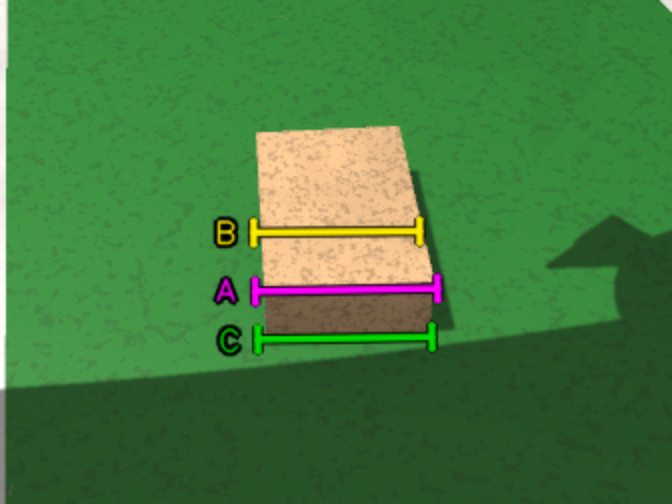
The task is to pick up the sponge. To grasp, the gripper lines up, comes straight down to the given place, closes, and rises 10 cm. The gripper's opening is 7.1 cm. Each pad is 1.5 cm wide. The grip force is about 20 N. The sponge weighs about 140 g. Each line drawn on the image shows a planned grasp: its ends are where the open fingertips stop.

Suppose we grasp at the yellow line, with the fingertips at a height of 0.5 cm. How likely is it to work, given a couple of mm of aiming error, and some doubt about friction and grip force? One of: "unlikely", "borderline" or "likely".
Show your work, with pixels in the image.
Open fingertips: (253, 232) and (419, 231)
Way in: clear.
The fingers overlap it by 2.2 cm from their tips.
Width at the pads: 6.4 cm
Once gripped, the pads press on it head-on.
Weight: about 140 g
Center of mass: (336, 225), 0.6 cm horizontally from the middle of where it's gripped
The pads can hold that.
Answer: likely
